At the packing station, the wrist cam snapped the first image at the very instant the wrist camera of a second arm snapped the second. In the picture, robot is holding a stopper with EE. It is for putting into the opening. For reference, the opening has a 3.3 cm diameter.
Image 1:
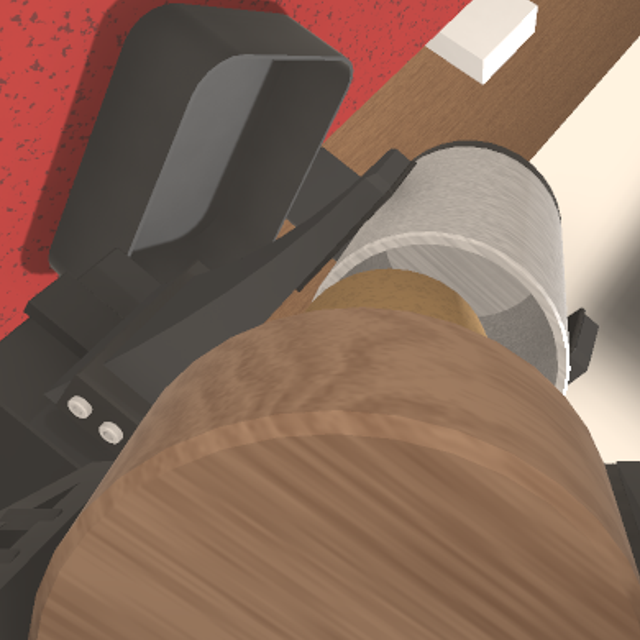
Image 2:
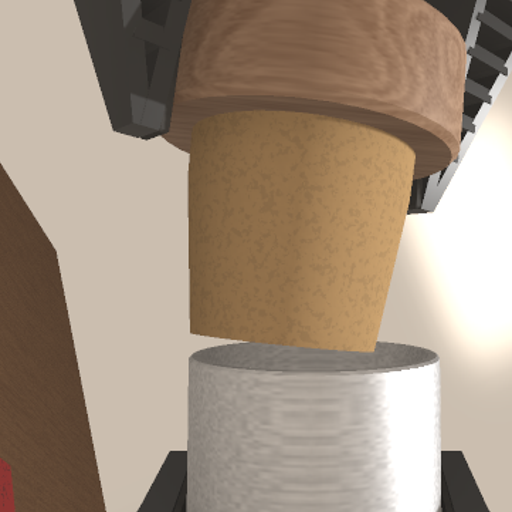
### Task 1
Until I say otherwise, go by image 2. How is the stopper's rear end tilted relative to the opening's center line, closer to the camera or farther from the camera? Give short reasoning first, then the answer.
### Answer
If it were straight, the stopper would be seen about 84° from end-on
It's seen about 88° from end-on
Its rear end leans 88 - 84 = 4° farther from the camera, so its leading end points closer to the camera
So: farther
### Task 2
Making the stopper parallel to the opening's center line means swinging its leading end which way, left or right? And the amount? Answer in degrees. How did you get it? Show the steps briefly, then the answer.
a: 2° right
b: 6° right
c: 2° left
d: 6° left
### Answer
Leading end at [282, 341]
30 mm back along its center line: [305, 137]
If it were straight, that would be at [283, 132]
The difference has a component of 21.5 px right
At about 6.83 px/mm, that's 21.5 / 6.83 = 3.1 mm
Its rear end leans asin(3.1 / 30) = 6° that way, so its leading end points left
So: b
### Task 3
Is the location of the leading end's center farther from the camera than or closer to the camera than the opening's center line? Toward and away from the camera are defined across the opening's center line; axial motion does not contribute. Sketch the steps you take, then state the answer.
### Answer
Image 2: leading end at [282, 341], opening at [314, 352]
Image 1: leading end at [390, 360], opening at [433, 359]
Let g be the gap along the axis, d the offset away from image 2's camera, and s the offset to the right in image 2
s ≈ -4.6 mm
In image 2 it looks 1.5 mm out along the axis: 0.99 g + 0.13 d = 1.5
In image 1 it looks 1.6 mm out along the axis: 0.53 g - 0.77 d + 0.34 s = 1.6
Solving: g = 1.9 mm, d = -2.8 mm
So: closer
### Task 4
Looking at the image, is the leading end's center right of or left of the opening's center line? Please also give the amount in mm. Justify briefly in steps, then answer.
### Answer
Leading end at [282, 341], opening at [314, 352]
Gap along the axis ≈ 1.9 mm
Pushed straight in, it lands at [282, 355]
Its miss has a component of 32.0 px left
Scale that way ≈ 6.95 px/mm
Offset = 32.0 / 6.95 = 4.6 mm
So: left, 4.6 mm
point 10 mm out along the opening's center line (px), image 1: [420, 404]
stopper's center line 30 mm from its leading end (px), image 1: [365, 539]
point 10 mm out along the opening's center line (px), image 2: [314, 283]
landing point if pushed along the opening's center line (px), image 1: [393, 352]
